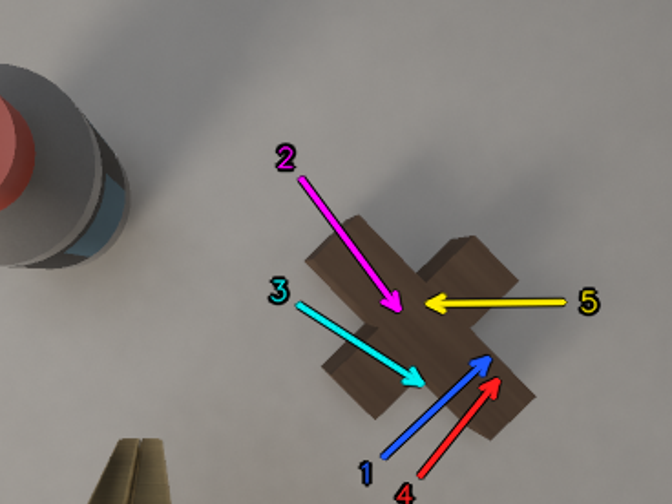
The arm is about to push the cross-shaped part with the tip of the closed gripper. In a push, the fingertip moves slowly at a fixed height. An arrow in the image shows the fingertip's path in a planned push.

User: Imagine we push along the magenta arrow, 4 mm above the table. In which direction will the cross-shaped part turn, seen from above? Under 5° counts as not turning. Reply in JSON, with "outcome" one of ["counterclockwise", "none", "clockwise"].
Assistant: {"outcome": "none"}

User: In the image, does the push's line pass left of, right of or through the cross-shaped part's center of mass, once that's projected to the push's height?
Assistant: Through it

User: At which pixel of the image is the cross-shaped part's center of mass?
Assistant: [414, 325]

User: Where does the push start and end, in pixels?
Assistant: From [301, 179] to [398, 309]
